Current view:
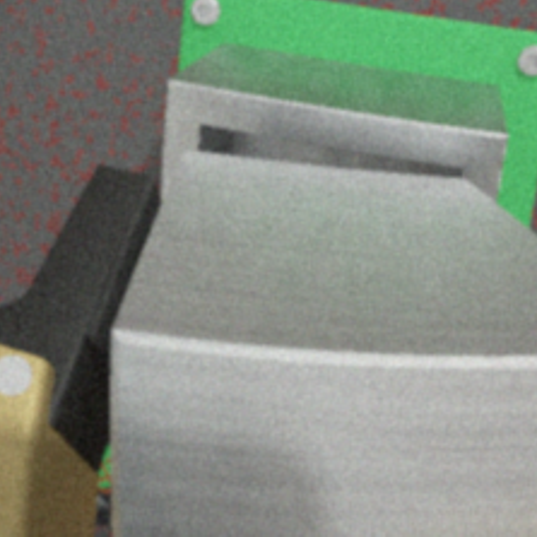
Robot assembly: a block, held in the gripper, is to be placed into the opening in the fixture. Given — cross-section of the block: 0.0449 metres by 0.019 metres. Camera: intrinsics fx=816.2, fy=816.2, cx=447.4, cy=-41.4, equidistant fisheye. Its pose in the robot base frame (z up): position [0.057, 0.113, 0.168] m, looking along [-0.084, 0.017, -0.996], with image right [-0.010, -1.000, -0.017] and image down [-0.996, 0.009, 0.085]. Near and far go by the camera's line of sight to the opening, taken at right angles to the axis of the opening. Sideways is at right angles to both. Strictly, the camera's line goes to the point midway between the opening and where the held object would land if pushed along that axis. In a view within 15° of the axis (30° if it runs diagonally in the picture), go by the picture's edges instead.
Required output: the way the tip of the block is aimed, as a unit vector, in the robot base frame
[-0.13, 0.26, -0.96]

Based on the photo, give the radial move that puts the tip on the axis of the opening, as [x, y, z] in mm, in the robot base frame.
[-0.3, 1.6, 0.0]

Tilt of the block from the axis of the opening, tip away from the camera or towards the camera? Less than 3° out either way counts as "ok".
away

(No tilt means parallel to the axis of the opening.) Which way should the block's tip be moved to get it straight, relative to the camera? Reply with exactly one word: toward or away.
toward

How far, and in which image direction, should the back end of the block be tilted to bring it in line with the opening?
10° to the left

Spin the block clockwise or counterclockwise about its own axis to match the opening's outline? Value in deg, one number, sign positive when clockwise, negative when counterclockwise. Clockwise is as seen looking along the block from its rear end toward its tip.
0

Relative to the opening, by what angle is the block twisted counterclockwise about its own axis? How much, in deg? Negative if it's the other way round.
0

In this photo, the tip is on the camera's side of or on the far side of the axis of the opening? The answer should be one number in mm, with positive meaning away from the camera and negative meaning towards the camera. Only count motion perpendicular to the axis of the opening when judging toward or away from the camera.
-0.9

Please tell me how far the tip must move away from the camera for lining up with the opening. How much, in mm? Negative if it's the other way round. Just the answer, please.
0.9

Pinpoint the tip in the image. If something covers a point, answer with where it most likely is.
(320, 224)

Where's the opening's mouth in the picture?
(322, 200)

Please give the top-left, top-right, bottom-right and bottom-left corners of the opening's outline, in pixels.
(199, 123), (463, 167), (446, 270), (192, 226)

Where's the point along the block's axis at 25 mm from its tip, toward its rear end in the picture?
(338, 275)

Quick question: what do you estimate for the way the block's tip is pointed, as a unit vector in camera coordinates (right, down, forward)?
[-0.24, 0.05, 0.97]

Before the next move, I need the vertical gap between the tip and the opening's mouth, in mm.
11.1 mm

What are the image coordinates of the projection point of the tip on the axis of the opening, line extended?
(311, 225)

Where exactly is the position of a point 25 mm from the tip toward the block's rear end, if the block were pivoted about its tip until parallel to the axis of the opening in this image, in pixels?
(290, 297)
